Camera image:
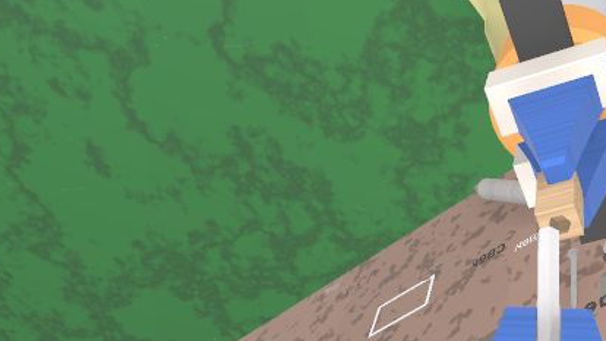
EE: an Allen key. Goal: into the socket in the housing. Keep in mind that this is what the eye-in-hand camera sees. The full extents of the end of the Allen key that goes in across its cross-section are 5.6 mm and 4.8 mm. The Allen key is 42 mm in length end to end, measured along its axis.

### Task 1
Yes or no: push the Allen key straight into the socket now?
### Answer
No. Tilt the Allen key's rear end 21° closer to the camera, pivoting on its tip. Twist it 4° clockwise, as seen from its rear end. Shift the Allen key 3 mm right and 2 mm farther from the camera. Then slide it straight in.
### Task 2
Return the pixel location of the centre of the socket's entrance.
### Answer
(559, 225)
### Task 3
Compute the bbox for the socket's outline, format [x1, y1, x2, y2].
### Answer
[548, 215, 570, 234]
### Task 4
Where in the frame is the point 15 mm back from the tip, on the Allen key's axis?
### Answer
(548, 283)
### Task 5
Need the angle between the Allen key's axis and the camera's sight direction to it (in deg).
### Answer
53
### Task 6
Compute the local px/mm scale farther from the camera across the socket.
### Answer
3.4
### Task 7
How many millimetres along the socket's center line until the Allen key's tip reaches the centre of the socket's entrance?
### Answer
7 mm
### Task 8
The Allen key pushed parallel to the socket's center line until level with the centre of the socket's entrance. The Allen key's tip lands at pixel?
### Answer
(548, 218)
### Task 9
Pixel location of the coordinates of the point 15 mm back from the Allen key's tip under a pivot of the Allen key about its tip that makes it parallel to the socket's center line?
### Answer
(546, 266)
